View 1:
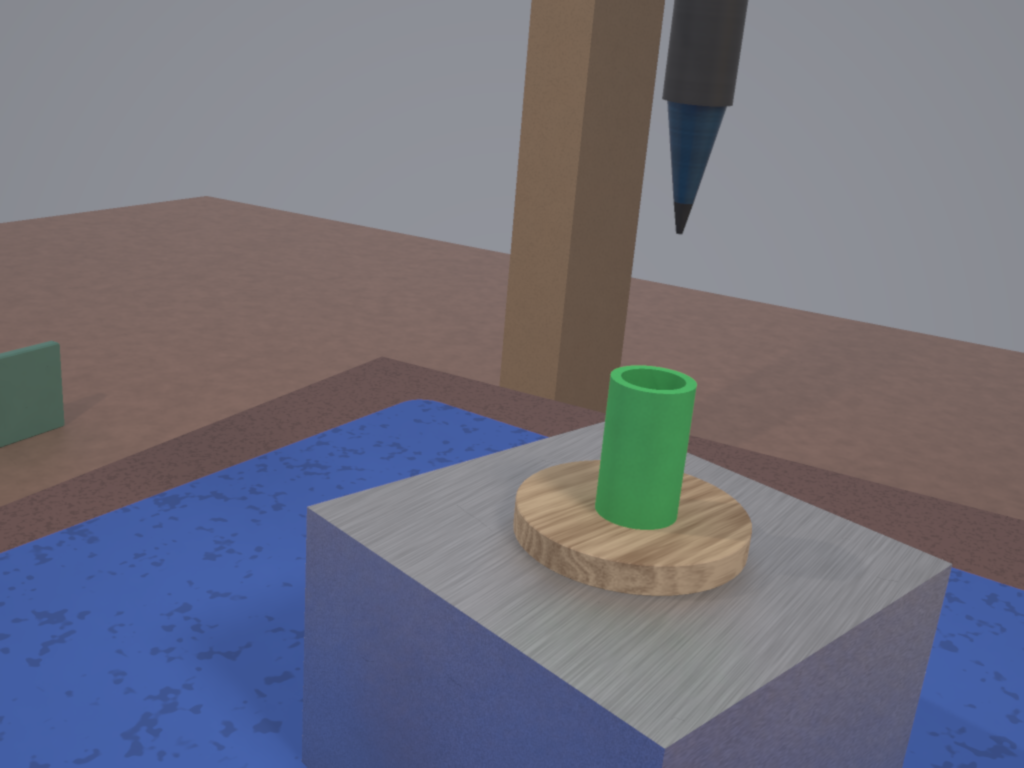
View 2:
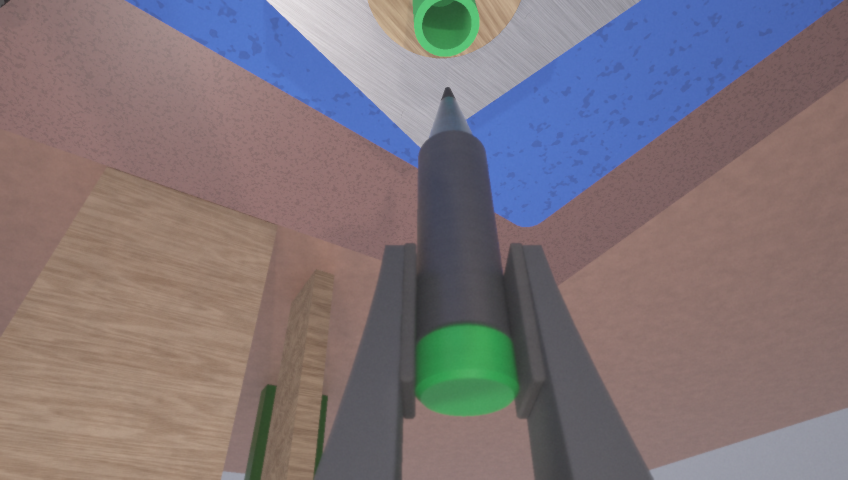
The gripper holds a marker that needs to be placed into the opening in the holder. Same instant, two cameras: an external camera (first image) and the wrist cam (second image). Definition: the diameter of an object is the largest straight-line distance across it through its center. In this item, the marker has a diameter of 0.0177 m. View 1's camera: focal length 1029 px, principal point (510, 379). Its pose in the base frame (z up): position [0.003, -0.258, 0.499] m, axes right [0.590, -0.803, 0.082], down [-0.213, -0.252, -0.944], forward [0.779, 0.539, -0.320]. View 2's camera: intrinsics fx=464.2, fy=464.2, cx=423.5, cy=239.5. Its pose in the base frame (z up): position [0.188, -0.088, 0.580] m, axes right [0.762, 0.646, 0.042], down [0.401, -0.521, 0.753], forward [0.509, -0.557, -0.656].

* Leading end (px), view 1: (679, 233)
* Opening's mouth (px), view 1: (653, 379)
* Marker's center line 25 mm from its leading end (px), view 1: (692, 137)
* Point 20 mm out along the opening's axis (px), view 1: (662, 309)
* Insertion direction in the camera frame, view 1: [-0.08, 0.94, 0.32]
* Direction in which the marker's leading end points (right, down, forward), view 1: [-0.08, 0.93, 0.36]
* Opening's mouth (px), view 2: (446, 25)
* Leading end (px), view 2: (447, 89)
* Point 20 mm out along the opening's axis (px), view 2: (451, 52)
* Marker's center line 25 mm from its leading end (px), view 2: (450, 138)
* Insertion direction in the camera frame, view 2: [-0.04, -0.75, 0.66]
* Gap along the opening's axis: 41.5 mm
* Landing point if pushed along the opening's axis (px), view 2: (439, 28)
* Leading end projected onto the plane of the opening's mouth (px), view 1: (659, 382)
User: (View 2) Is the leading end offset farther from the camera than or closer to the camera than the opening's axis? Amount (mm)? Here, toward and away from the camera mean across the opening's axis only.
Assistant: 0.4 mm farther
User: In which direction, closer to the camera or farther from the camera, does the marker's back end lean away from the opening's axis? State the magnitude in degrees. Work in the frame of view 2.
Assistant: 1° closer
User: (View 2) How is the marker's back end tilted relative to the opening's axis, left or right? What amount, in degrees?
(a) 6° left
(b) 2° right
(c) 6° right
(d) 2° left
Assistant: d
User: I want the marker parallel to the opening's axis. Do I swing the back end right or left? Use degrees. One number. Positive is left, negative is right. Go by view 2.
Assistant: -2
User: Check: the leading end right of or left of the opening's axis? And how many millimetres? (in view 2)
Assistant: 2.9 mm left
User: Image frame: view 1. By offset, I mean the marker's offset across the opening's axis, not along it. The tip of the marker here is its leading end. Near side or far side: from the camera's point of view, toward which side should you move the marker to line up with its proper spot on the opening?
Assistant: Far side
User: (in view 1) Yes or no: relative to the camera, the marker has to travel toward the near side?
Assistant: No
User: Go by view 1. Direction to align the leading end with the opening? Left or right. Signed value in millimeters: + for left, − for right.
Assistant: 1.6
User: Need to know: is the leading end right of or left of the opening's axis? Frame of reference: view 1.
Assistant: Right
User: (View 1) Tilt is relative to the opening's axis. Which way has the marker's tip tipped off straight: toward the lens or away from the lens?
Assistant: Away from the lens, by 2°.
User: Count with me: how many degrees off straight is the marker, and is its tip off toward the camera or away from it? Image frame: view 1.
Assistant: 2 degrees, away from the camera.
